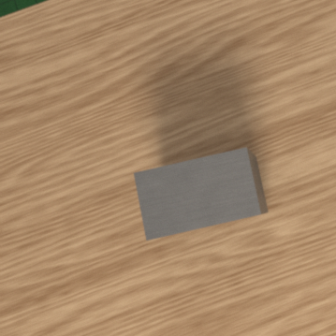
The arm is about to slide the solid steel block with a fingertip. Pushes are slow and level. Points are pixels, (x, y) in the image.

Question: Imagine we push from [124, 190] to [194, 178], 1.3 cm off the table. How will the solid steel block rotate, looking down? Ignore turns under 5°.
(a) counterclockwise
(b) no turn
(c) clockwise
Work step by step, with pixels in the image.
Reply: In the image, it goes mostly right.
The center of mass is at [206, 194]. Projected to the push's height, it's at [212, 194].
The push's line passes above the center of mass.
Pushing right, above the center of mass, turns it clockwise.
Answer: c
